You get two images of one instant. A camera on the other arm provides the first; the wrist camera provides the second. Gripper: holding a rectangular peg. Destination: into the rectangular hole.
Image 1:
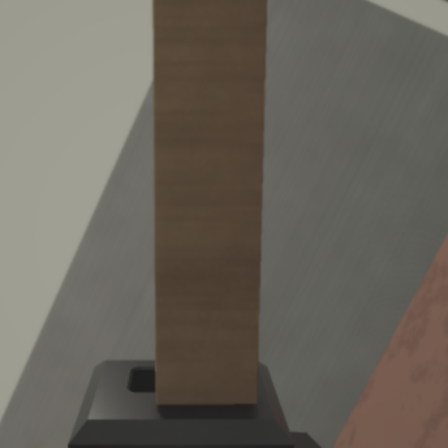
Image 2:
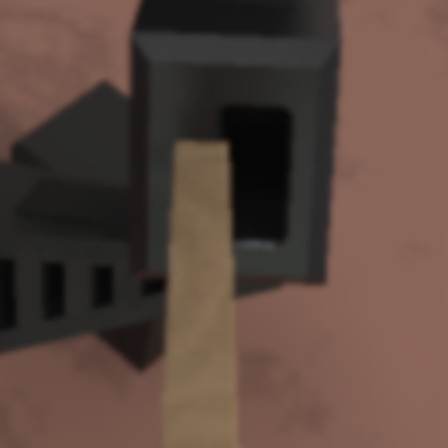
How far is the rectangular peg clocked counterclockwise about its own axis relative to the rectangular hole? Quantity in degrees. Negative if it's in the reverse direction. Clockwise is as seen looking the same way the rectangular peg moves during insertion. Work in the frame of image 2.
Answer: 1

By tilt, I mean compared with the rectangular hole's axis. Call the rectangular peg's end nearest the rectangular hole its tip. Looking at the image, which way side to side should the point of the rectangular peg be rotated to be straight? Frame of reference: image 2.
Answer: Right

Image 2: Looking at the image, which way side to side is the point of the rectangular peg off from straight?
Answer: Left

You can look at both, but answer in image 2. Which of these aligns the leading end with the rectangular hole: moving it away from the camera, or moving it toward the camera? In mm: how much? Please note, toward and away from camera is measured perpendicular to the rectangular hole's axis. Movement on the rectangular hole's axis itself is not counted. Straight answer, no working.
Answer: 3.2 mm toward

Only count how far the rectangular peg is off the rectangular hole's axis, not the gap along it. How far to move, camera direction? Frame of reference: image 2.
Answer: 3.2 mm toward the camera.

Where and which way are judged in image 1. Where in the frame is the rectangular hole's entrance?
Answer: (183, 378)

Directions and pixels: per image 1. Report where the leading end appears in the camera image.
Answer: (205, 394)

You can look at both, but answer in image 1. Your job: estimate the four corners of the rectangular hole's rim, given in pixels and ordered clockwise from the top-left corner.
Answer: (133, 367), (233, 367), (238, 391), (128, 391)

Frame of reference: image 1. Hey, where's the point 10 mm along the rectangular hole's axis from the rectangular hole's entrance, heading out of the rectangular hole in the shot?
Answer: (183, 313)

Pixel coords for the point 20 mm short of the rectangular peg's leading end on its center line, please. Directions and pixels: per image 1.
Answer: (206, 249)

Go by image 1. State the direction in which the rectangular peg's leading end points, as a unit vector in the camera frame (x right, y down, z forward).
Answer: [0.00, 0.99, 0.16]

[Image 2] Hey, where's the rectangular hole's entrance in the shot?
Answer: (252, 176)

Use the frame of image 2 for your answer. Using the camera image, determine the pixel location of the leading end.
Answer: (200, 201)

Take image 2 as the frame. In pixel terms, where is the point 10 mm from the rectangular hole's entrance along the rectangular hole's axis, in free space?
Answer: (249, 223)

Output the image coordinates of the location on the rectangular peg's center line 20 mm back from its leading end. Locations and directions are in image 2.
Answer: (200, 304)

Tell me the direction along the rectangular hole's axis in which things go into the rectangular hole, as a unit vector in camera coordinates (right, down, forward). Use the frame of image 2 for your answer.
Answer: [0.07, -0.39, 0.92]

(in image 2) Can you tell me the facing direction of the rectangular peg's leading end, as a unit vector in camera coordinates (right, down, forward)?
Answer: [0.01, -0.39, 0.92]

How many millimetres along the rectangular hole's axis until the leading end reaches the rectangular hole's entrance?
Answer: 0.3 mm

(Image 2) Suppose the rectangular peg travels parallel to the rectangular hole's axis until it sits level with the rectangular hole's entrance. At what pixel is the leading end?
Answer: (200, 200)

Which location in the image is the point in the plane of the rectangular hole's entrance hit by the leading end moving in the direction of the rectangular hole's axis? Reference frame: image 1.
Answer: (205, 397)
